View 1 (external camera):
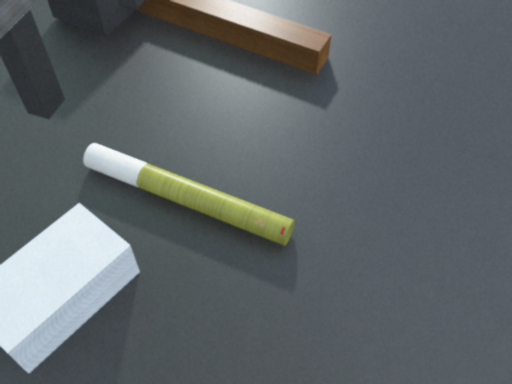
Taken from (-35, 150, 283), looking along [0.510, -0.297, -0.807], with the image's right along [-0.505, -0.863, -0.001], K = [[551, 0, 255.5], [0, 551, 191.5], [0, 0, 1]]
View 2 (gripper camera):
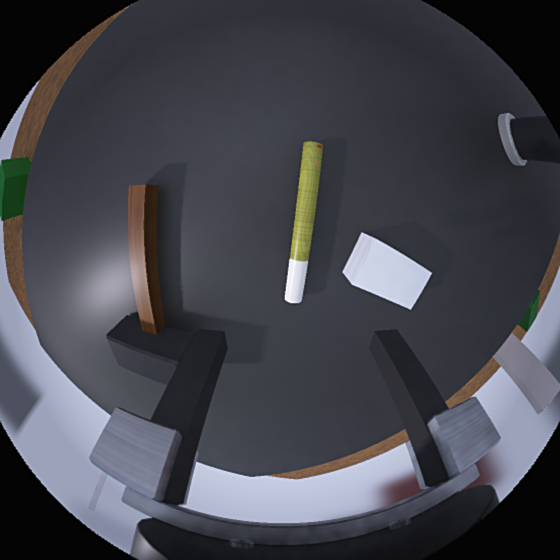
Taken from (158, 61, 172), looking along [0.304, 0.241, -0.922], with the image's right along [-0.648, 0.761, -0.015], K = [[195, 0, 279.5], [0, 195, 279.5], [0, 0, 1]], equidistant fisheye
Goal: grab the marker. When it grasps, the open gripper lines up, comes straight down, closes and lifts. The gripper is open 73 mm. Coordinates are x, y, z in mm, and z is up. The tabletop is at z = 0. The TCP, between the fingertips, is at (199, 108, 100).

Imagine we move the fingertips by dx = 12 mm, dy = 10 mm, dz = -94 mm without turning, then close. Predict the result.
It's held firmly, and lifts cleanly.

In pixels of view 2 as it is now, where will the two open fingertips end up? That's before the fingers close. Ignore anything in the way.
(254, 287) and (330, 288)

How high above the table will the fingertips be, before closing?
6 mm

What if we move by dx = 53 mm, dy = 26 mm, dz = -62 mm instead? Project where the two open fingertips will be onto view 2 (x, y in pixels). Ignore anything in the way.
(236, 342) and (316, 344)

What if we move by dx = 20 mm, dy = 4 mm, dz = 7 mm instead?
(211, 370) and (349, 373)

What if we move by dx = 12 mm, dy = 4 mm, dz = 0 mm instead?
(221, 354) and (357, 354)

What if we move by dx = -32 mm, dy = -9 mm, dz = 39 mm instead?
(224, 347) and (462, 331)

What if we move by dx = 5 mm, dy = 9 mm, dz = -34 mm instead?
(246, 317) and (354, 317)

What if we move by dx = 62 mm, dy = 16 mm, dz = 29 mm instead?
(191, 430) and (310, 440)

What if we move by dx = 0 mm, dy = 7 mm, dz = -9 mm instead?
(241, 334) and (371, 333)

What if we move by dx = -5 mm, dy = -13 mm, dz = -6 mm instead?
(213, 309) and (360, 311)
